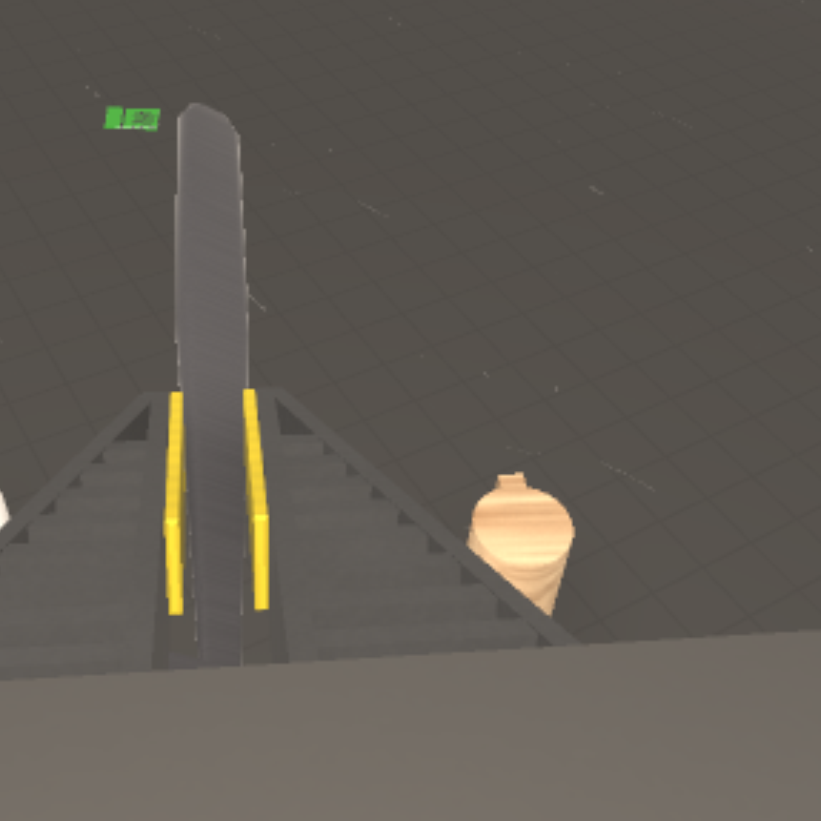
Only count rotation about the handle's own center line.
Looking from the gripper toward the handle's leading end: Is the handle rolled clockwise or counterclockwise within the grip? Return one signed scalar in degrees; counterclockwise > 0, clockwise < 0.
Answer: -29

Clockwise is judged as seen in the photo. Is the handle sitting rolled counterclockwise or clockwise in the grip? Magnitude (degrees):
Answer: Clockwise, 29°

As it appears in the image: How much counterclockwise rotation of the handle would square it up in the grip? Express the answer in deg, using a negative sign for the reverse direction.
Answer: 29

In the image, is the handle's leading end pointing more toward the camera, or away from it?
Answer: Away
